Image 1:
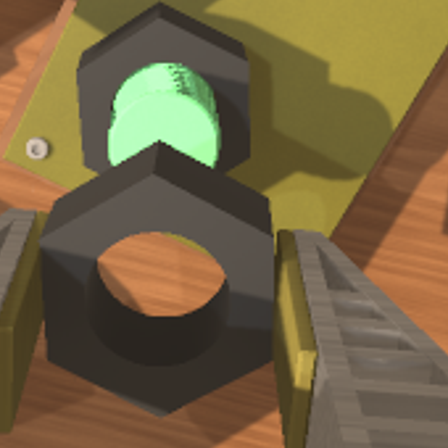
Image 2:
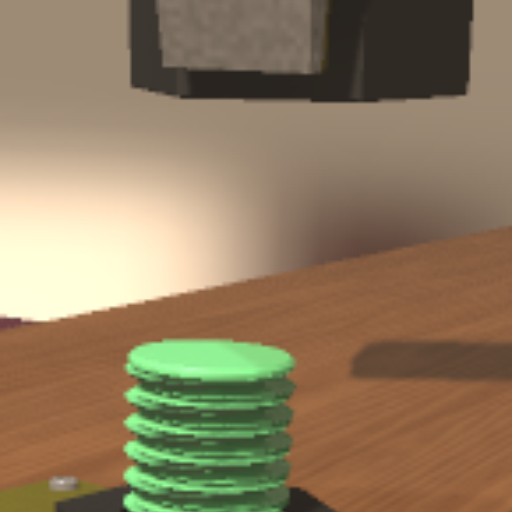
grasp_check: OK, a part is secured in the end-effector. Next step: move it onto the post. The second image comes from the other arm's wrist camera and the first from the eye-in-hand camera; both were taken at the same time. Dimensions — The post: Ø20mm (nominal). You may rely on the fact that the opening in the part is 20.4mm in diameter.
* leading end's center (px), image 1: x=162, y=255
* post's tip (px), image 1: x=164, y=146
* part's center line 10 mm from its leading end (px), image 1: x=159, y=281
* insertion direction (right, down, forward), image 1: [0.05, -0.37, 0.93]
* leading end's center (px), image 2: x=295, y=91
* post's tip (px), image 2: x=212, y=353
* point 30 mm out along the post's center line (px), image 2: x=221, y=81
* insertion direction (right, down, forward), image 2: [-0.04, 0.96, 0.29]
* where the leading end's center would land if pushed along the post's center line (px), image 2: x=282, y=359
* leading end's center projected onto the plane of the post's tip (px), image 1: x=162, y=191
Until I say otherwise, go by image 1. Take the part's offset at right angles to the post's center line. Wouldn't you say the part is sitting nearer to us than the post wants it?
No
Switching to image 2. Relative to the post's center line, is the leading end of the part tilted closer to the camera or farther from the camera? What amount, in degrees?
2° farther
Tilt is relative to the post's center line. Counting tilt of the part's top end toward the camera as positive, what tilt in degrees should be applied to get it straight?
-2°
